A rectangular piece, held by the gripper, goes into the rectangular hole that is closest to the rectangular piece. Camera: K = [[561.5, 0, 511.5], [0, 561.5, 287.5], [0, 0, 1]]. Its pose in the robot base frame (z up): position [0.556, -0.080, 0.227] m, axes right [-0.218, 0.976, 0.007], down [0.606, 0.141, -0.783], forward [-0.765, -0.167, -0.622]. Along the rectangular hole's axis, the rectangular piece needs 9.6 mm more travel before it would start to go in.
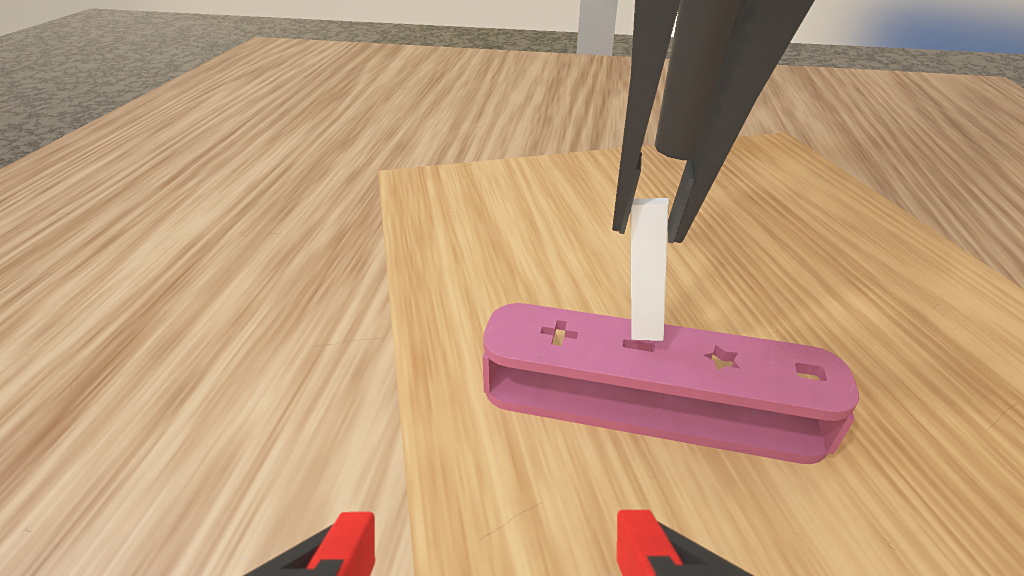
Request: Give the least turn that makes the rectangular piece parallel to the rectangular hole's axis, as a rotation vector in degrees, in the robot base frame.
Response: [-8, 1, 0]
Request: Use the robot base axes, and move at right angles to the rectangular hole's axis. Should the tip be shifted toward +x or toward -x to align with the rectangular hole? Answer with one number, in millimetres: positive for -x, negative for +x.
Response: 3.5
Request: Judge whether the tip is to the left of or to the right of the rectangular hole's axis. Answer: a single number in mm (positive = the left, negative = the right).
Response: -3.0
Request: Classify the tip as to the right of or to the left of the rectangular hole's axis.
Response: right
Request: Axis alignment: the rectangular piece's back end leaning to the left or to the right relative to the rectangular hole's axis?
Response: left
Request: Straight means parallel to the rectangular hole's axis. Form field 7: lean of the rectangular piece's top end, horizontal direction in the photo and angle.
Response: Left, 8.2°
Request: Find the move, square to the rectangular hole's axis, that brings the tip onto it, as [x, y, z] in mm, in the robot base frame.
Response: [-3.5, -2.6, 0.0]
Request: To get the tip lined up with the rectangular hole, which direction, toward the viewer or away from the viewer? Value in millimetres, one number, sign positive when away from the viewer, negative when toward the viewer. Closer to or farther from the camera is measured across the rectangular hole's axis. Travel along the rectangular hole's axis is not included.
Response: 3.3
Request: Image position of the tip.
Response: (647, 336)
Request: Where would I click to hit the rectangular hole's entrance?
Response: (639, 345)
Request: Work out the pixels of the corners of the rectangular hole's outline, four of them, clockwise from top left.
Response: (623, 338), (654, 343), (654, 351), (622, 346)
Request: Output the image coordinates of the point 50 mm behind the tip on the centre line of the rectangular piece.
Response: (648, 244)
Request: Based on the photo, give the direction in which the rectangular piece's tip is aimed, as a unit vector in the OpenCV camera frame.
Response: [0.13, 0.80, 0.58]
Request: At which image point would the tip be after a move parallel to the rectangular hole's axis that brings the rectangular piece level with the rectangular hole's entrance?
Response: (644, 351)
